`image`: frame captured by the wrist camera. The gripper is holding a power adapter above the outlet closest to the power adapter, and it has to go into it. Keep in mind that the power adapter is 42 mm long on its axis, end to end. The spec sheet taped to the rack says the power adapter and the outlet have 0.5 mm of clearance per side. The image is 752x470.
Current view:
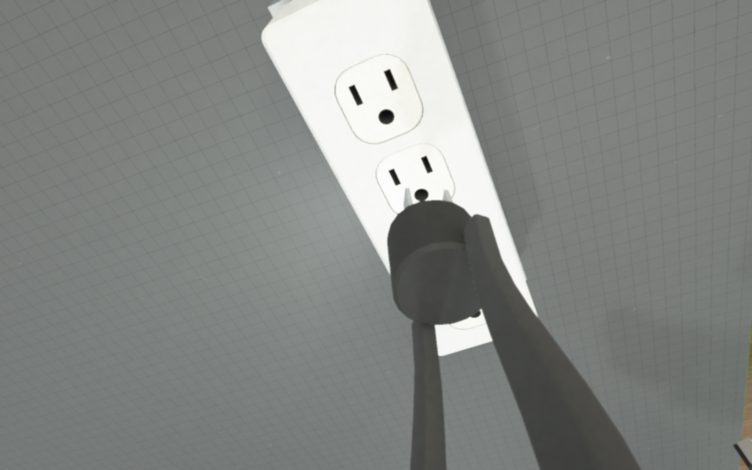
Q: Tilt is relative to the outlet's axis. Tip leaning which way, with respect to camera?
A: Away from the camera.

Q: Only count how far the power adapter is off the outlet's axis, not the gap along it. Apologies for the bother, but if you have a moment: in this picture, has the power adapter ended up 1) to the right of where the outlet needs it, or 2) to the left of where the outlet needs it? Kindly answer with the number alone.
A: 1

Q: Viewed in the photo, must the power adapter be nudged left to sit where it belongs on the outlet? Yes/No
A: Yes

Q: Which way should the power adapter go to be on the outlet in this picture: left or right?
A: left

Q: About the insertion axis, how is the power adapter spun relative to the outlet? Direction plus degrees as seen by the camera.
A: CW 28°

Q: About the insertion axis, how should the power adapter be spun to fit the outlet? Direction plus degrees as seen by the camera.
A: CCW 28°

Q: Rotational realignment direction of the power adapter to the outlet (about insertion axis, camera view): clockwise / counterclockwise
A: counterclockwise

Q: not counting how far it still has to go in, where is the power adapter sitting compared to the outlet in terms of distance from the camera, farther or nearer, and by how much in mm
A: nearer, 1.6 mm

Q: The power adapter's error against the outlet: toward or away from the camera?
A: Toward

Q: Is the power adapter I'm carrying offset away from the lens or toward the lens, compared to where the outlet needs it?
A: It's offset toward the lens.

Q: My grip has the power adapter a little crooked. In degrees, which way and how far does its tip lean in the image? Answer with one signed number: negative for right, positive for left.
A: 3°

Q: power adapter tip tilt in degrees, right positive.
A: -3
